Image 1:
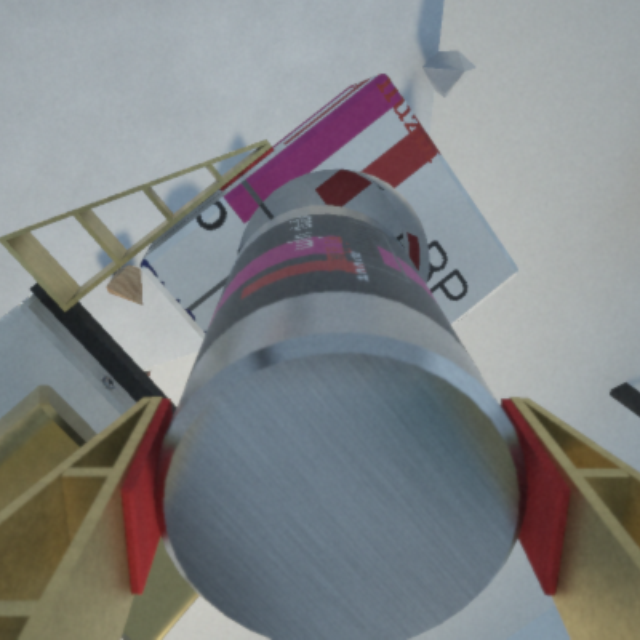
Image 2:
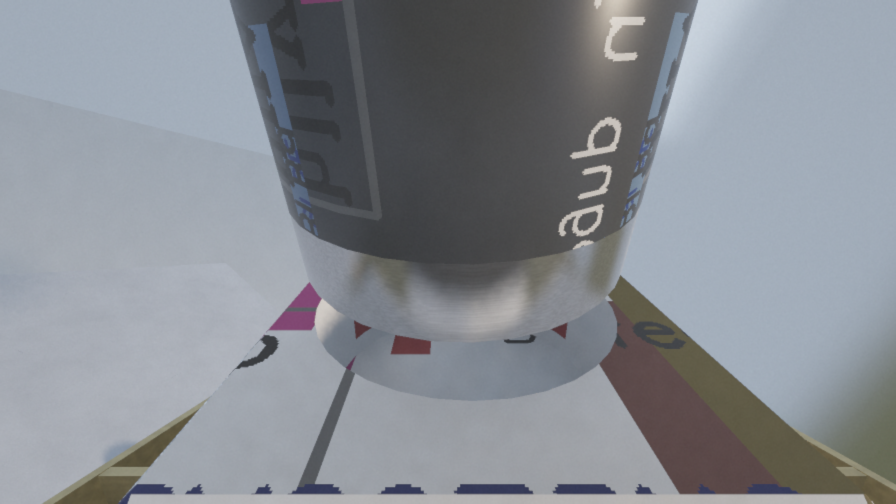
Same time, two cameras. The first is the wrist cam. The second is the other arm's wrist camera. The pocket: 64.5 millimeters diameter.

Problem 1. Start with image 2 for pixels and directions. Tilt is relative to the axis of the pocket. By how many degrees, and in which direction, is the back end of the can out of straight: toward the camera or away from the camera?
11°, toward the camera
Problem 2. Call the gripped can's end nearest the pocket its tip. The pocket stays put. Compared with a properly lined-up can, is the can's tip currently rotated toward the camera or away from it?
The tip is rotated 11° away from the camera.
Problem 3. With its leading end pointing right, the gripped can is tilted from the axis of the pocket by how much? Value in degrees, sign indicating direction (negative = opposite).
1
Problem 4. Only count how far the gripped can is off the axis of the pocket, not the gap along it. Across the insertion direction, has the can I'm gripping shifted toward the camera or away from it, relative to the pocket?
It has shifted toward the camera.
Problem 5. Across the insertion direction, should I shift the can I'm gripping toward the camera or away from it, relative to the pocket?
I should shift it away from the camera.
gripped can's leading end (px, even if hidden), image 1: (322, 295)
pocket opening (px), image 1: (335, 268)
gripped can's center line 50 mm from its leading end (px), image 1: (329, 380)
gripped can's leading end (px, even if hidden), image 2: (461, 242)
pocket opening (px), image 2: (463, 296)
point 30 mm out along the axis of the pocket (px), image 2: (465, 162)
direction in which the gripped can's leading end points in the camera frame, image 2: [0.02, 0.86, 0.52]
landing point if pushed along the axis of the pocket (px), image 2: (460, 316)
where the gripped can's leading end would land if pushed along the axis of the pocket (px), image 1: (312, 282)
